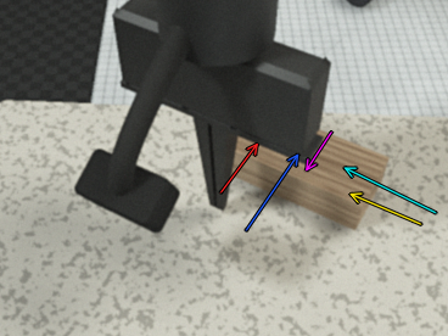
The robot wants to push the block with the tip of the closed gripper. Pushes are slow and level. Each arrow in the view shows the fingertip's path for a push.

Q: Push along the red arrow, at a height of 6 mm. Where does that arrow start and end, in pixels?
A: From (221, 192) to (257, 144)

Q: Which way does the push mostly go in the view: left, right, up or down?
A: up

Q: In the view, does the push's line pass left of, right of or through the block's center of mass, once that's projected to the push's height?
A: Left of it

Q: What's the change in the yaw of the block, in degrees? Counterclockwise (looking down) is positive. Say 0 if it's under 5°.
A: -29
